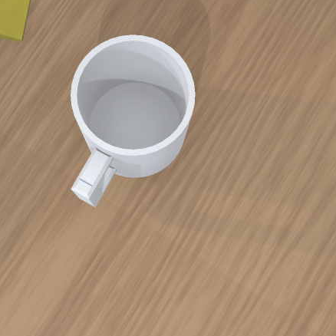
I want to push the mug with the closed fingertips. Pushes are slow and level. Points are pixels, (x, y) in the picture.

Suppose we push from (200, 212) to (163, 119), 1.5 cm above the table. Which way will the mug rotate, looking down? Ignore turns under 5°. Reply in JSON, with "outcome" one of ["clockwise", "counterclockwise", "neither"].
{"outcome": "counterclockwise"}
